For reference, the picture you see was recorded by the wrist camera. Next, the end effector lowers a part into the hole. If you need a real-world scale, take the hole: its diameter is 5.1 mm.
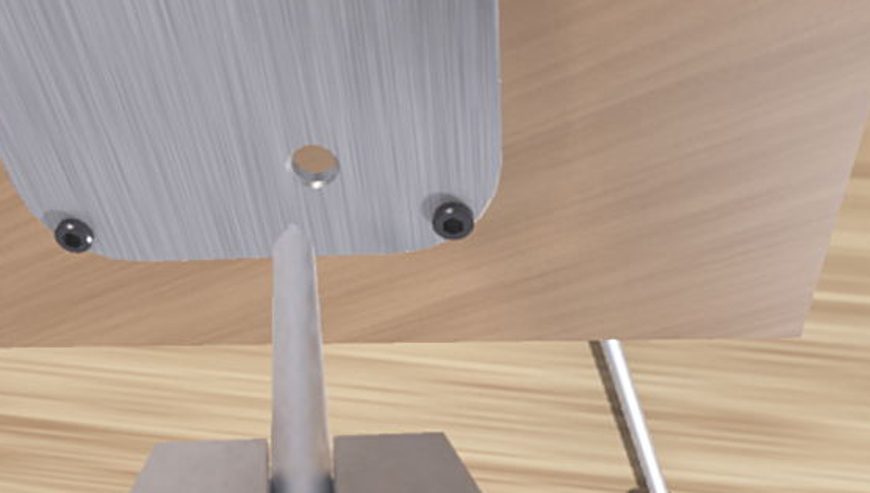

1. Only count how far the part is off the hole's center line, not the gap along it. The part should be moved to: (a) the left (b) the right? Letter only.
b

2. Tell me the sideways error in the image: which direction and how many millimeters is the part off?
Left, 0.7 mm

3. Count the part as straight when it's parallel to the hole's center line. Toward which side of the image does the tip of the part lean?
Left

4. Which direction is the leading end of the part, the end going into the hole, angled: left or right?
left

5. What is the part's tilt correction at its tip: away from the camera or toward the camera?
The tip needs 19° toward the camera.

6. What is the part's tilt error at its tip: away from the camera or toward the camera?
The tip is off by 19° away from the camera.

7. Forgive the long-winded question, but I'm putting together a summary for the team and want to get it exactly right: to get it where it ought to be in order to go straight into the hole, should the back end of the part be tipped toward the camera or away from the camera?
Away

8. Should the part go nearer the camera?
No

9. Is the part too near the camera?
Yes
